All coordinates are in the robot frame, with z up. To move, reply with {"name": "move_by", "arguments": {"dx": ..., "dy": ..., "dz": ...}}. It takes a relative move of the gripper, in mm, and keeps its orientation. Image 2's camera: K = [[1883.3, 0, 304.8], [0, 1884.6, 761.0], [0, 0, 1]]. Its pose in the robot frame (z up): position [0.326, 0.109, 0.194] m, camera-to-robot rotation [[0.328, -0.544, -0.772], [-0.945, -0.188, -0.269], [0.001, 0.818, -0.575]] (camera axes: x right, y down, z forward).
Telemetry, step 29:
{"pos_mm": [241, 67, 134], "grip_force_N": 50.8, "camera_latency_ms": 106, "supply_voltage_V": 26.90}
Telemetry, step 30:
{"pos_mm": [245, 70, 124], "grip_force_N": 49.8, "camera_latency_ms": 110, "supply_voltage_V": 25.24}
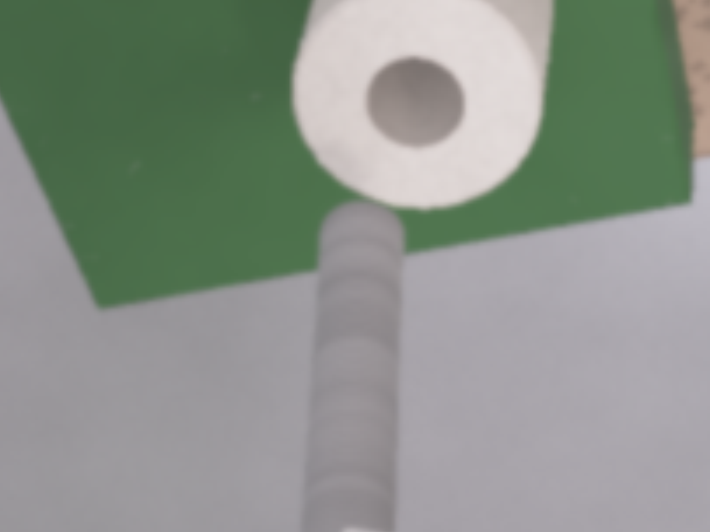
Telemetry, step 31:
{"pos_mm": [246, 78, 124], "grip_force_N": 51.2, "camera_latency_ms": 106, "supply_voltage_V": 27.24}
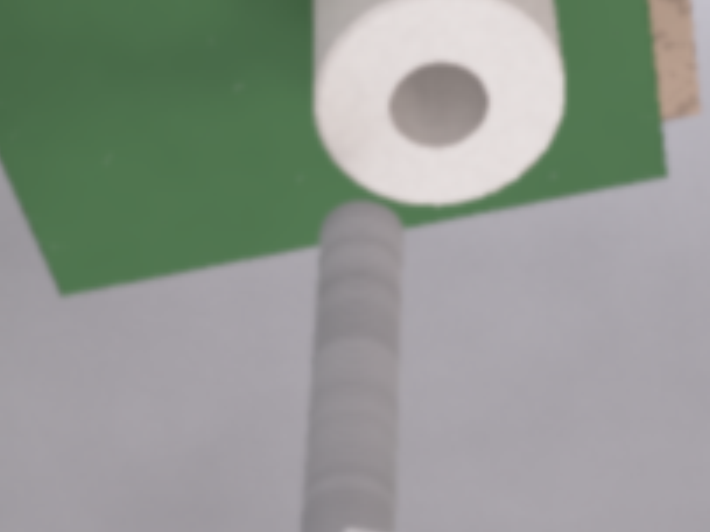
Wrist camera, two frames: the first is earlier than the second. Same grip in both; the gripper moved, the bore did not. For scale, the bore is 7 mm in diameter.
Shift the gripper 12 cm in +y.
{"name": "move_by", "arguments": {"dx": 0, "dy": 120, "dz": 0}}
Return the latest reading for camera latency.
106 ms
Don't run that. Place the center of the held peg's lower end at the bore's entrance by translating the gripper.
{"name": "move_by", "arguments": {"dx": 7, "dy": -3, "dz": -6}}
